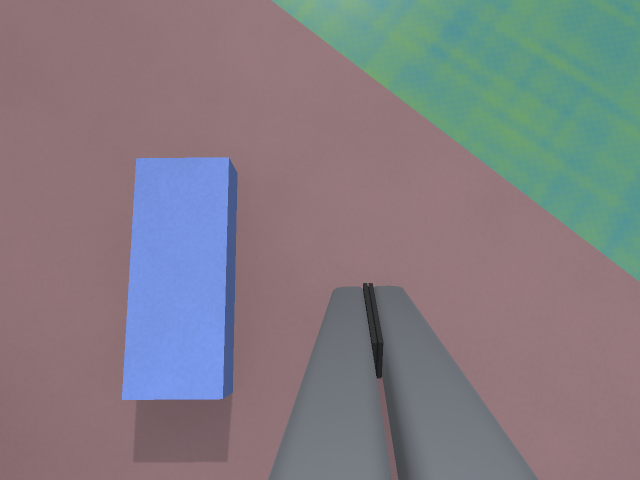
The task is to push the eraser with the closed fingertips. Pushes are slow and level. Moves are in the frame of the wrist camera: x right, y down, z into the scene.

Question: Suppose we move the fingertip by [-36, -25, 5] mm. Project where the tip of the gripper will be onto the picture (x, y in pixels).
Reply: [212, 193]

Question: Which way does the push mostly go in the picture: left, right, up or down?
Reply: left

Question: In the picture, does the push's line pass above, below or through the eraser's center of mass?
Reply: Above it

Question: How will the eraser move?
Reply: It slides, and turns counterclockwise by about 25° (seen from above).
